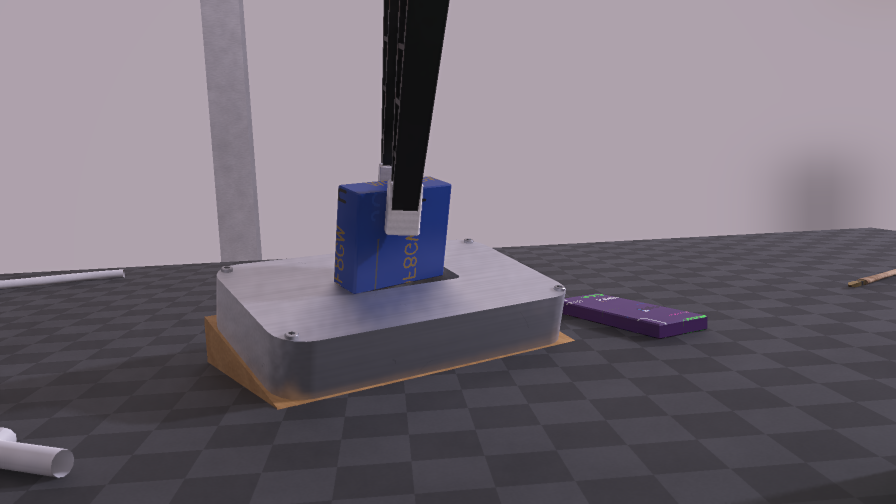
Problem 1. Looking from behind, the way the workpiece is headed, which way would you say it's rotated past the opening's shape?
Counterclockwise.
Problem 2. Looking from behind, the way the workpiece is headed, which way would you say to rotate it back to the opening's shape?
Clockwise.
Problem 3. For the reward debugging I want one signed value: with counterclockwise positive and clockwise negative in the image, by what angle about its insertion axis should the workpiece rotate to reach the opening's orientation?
-6.9°
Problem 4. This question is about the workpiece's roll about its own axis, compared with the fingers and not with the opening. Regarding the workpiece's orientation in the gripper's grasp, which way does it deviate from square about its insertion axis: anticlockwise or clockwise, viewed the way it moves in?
Anticlockwise
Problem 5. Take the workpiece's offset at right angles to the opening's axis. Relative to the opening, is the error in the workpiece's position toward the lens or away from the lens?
Toward the lens
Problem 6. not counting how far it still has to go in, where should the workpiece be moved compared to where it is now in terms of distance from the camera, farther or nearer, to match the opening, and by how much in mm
farther, 3.1 mm
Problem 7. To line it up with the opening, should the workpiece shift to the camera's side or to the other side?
the other side
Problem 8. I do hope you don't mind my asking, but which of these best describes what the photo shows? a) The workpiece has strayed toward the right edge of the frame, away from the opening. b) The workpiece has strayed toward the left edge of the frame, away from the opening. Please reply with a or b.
b
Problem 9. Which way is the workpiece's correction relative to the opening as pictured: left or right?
Right
